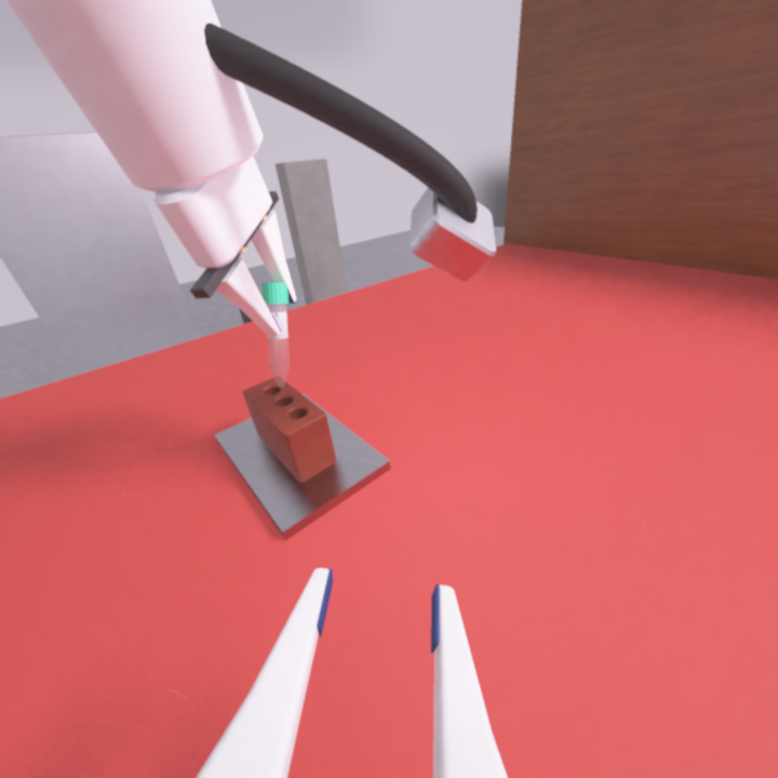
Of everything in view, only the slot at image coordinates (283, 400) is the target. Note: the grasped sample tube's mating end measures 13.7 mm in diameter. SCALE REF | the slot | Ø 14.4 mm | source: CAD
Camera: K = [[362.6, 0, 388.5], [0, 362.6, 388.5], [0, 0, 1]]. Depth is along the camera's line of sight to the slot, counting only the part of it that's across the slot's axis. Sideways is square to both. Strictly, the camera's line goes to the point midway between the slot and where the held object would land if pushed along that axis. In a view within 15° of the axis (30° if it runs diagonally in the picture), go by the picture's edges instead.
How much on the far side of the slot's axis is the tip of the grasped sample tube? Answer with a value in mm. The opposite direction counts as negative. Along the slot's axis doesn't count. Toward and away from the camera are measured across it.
-13.6

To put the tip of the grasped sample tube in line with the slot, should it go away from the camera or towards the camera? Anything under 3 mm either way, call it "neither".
away

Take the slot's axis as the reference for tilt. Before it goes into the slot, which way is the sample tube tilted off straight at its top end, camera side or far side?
Far side

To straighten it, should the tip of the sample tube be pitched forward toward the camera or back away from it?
The tip should be pitched back away from the camera.

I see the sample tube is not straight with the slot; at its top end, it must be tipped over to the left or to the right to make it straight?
It must be tipped to the left.

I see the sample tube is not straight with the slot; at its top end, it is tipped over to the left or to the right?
It is tipped to the right.

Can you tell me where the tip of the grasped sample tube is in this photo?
[281, 387]

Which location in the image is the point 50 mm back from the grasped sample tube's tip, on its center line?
[276, 318]

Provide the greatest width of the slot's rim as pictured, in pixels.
19 px

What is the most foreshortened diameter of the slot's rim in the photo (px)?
9 px

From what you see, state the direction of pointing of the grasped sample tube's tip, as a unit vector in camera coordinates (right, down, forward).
[-0.01, 0.97, 0.24]

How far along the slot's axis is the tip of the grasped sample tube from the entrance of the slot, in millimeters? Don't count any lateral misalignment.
20.1 mm

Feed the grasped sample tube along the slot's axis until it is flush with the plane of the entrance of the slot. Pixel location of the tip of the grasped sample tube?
[287, 408]

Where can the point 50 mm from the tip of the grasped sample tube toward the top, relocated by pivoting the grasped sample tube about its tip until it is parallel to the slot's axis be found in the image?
[262, 324]
